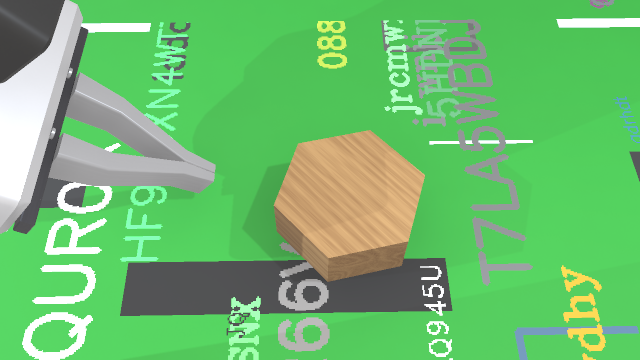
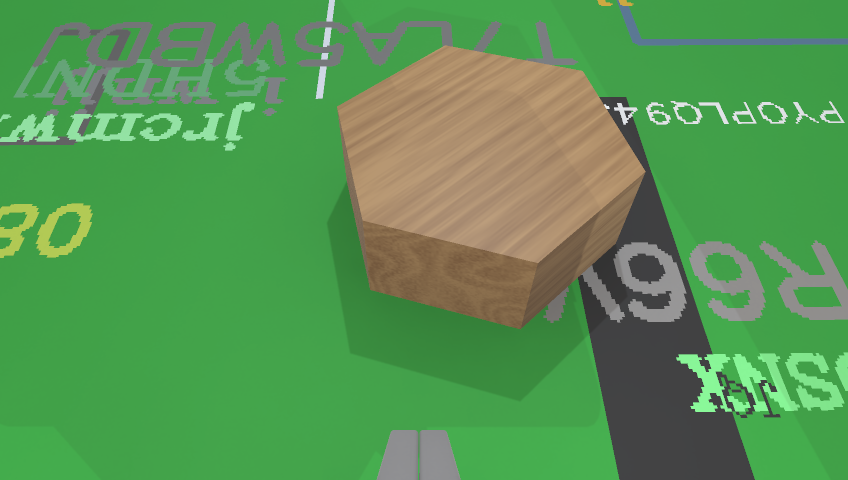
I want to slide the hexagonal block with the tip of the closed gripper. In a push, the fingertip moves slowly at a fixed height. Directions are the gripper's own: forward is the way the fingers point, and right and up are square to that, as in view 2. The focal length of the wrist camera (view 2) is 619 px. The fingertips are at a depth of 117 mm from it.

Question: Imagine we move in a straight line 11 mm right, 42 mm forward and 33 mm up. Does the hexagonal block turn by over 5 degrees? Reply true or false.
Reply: false

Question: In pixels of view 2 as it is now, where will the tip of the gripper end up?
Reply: (465, 243)

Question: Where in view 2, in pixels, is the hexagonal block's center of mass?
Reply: (480, 176)

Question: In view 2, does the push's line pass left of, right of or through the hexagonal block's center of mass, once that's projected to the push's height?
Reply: Through it
